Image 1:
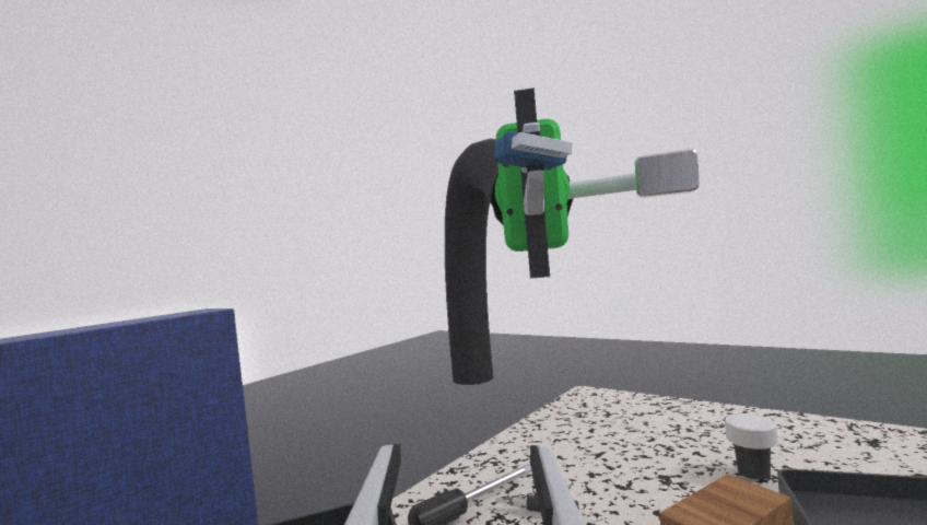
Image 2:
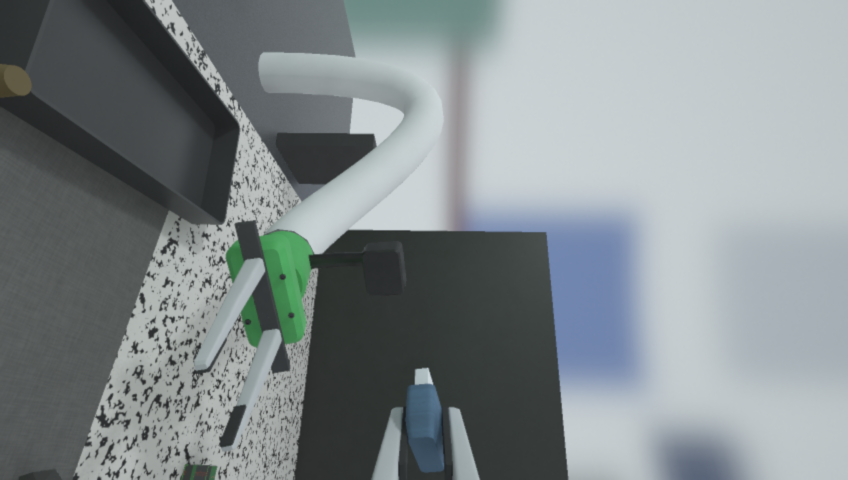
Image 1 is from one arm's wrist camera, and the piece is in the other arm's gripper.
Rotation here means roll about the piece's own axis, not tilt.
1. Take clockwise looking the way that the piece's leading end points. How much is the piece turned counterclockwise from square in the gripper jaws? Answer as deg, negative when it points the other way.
11

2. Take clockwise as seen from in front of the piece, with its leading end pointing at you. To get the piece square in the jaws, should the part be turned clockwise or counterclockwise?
Counterclockwise

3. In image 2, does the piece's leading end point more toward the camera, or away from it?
Away

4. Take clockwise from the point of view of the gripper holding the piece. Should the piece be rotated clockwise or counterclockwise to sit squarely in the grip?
Clockwise
